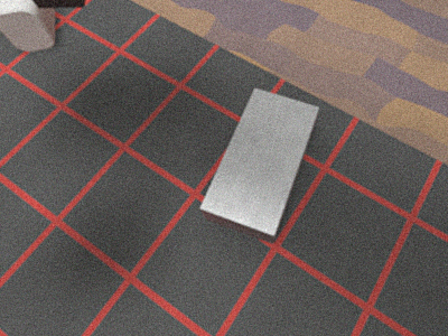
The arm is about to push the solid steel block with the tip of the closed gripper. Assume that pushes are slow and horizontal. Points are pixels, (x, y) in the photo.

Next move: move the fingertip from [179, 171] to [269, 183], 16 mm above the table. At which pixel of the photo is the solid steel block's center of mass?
[263, 162]

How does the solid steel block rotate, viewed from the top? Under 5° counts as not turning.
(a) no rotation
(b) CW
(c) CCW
c
